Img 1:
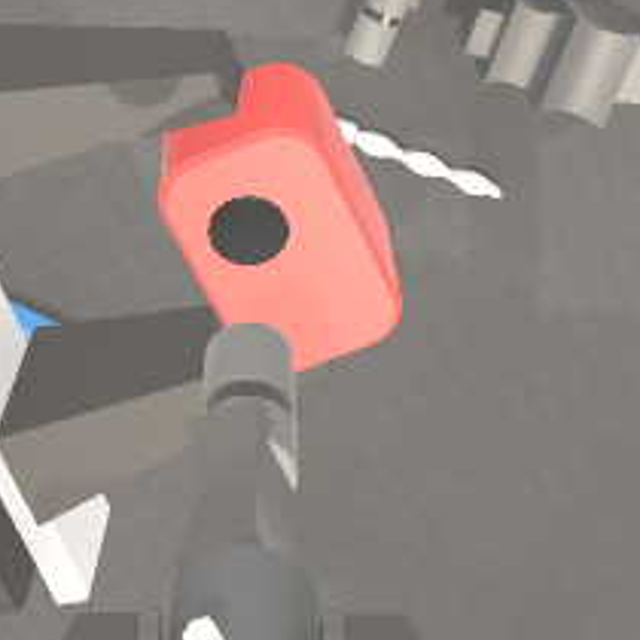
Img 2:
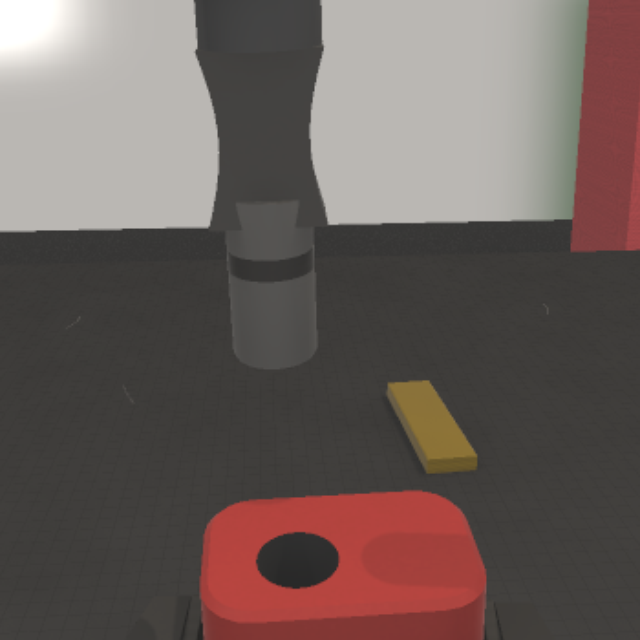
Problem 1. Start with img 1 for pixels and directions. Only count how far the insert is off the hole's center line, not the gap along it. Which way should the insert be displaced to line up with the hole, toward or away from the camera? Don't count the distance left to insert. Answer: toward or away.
away
